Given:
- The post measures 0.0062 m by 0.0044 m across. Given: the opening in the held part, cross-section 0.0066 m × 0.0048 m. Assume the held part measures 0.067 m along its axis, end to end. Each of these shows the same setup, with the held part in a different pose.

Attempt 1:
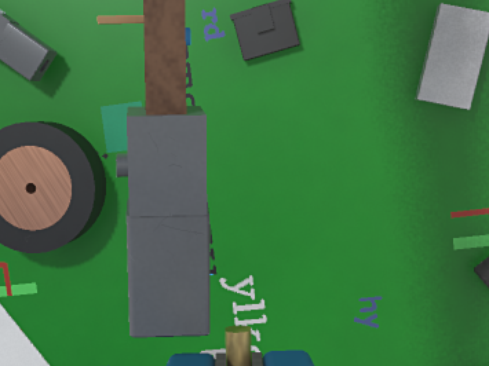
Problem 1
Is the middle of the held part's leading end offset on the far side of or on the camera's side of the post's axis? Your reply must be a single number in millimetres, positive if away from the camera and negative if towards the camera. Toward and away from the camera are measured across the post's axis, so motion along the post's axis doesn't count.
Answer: -4
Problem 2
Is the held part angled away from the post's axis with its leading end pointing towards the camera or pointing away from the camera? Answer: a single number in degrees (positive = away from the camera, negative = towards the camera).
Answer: 7
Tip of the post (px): (237, 328)

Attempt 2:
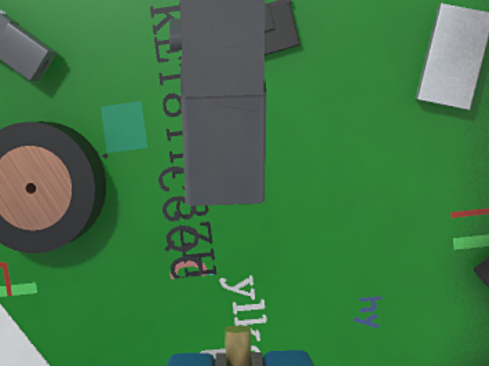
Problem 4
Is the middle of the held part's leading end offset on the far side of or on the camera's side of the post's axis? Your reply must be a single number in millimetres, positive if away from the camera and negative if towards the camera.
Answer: 1
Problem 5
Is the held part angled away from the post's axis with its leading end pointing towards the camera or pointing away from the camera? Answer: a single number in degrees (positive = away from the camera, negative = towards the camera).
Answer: 29
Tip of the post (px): (237, 328)

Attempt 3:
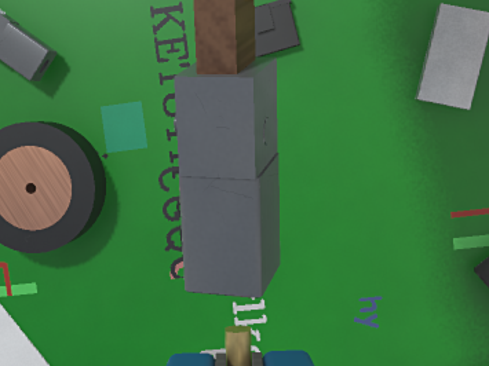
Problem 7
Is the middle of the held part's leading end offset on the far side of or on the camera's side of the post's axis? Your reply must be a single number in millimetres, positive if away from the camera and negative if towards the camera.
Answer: -3
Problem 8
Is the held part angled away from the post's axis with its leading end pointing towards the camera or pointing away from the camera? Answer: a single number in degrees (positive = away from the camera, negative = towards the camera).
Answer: 15
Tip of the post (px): (237, 328)

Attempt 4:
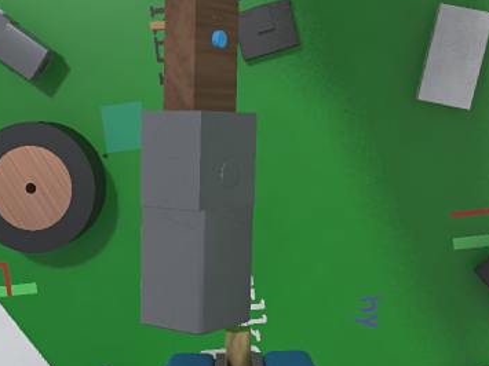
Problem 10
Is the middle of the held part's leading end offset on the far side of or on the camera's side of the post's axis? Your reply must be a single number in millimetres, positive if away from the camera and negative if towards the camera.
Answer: -3
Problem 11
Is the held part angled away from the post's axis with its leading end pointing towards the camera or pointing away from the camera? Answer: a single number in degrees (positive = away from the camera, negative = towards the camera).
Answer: 1
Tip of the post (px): (237, 328)

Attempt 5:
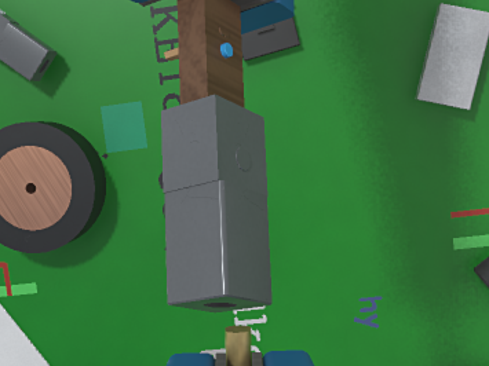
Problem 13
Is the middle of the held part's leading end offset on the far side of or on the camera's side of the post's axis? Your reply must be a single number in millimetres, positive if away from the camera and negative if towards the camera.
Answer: 3
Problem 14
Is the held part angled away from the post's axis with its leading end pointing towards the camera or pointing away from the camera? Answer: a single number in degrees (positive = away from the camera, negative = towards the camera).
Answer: -19
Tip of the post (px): (237, 328)

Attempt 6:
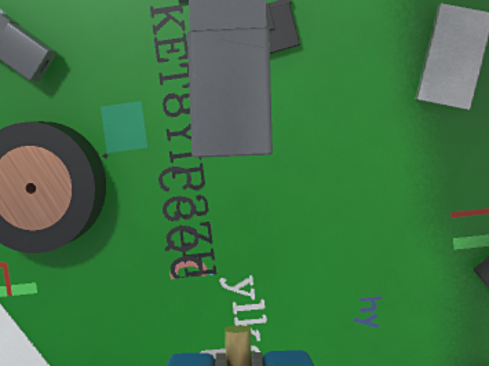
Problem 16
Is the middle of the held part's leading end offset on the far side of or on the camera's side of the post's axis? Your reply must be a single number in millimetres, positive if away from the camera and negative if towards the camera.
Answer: 0
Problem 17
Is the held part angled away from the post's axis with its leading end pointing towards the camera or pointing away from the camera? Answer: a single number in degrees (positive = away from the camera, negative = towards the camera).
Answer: 0
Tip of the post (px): (237, 328)

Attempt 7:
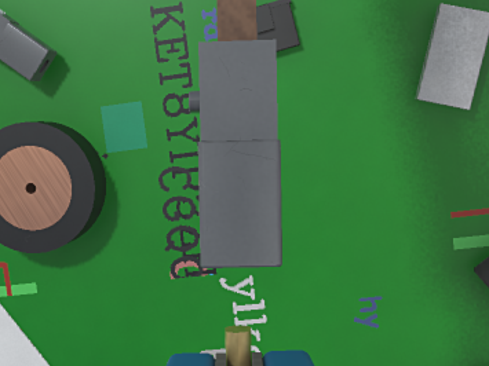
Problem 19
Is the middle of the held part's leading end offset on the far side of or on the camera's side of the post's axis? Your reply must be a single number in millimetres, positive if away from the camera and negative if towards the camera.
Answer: -4
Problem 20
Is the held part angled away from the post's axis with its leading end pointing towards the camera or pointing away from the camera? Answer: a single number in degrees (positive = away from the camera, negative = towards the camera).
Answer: -3
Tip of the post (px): (237, 328)

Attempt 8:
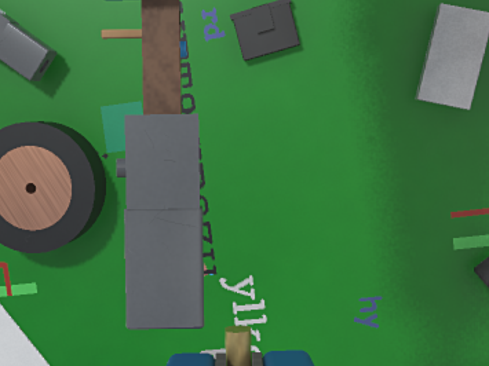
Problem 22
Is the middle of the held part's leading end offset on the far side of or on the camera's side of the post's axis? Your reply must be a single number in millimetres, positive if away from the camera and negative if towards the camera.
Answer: 1
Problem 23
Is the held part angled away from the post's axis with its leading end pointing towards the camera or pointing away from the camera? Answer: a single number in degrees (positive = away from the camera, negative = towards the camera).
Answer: -2
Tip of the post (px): (237, 328)
